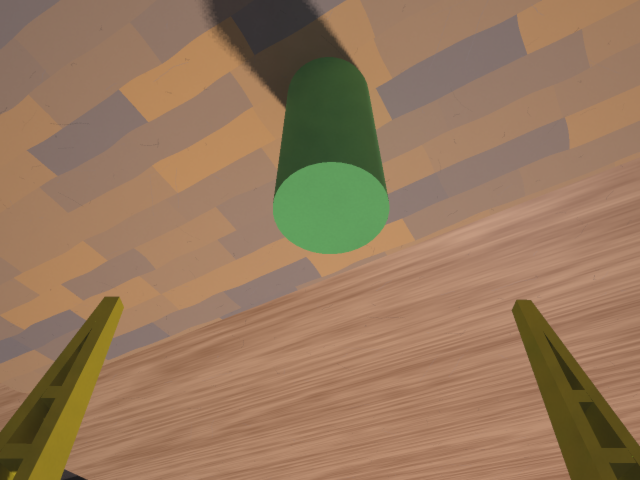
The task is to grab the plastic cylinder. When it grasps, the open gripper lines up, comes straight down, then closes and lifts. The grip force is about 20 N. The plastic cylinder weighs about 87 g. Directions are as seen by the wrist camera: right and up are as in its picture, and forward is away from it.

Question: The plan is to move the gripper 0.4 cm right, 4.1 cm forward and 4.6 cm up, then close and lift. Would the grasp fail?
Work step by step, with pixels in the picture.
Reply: Open fingertips: [182, 163] and [478, 165]
Their height above the table: 5.9 cm
Way in: clear.
The fingers overlap it by 2.7 cm from their tips.
Width at the pads: 3.7 cm
Once gripped, the pads press on it head-on.
Weight: about 87 g
Center of mass: [329, 144], 0.1 cm horizontally from the middle of where it's gripped
The pads can hold that.
Answer: No.
